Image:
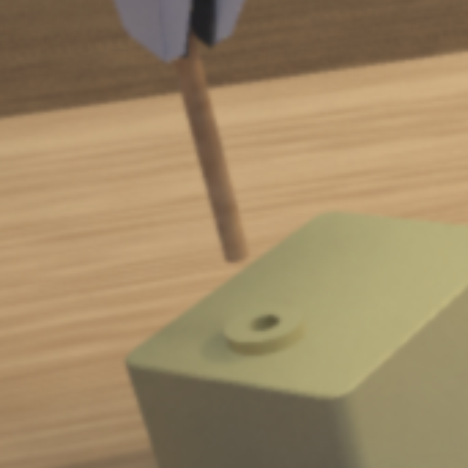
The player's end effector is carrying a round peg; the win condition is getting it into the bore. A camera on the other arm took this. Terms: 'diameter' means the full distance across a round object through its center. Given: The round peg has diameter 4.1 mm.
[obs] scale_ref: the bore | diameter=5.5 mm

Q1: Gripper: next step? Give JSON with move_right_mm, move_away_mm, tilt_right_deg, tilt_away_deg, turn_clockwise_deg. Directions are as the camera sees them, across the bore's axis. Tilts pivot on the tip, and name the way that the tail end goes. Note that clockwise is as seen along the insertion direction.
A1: {"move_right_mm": 1.4, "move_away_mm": -2.1, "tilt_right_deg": 0, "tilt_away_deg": 0, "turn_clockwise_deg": 0}

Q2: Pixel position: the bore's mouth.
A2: [263, 323]

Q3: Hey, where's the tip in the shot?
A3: [237, 257]

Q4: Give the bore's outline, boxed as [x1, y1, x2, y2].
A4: [247, 315, 280, 331]

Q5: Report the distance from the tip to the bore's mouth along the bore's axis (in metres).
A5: 0.0117 m

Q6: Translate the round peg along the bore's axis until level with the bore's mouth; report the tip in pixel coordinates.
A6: [254, 319]

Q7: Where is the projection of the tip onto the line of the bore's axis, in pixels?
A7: [247, 260]

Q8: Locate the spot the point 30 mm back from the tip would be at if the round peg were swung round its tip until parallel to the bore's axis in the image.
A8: [190, 82]
